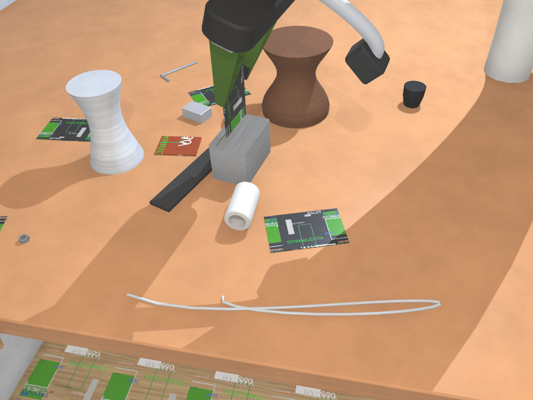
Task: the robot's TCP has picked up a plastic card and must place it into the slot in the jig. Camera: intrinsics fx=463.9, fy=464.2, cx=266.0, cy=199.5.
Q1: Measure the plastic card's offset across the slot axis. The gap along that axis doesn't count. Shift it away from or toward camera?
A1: Away

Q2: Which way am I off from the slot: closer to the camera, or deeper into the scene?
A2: Closer to the camera.

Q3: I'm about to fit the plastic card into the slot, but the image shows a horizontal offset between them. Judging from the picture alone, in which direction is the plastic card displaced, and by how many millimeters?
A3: Right, 13.2 mm.

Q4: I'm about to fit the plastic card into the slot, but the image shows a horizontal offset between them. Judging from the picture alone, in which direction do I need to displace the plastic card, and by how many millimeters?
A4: Left, 13.2 mm.

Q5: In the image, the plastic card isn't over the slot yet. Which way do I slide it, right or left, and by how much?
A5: Left, 13.2 mm
